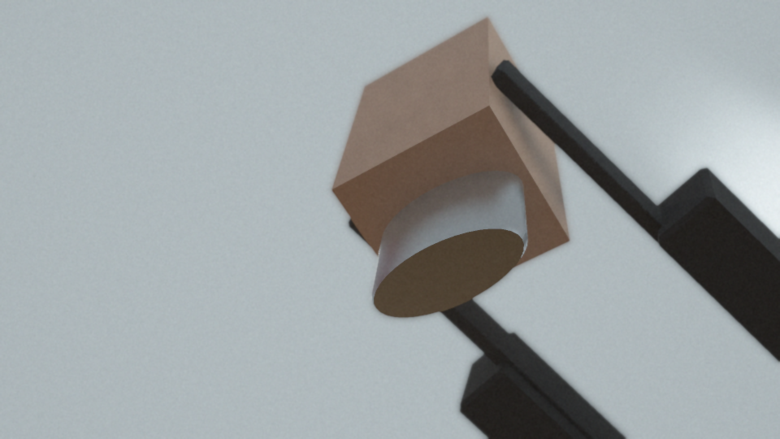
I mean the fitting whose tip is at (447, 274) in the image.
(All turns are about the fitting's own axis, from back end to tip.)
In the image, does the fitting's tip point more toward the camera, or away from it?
Toward
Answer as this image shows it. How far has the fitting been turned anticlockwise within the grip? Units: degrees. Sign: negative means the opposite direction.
-17.3
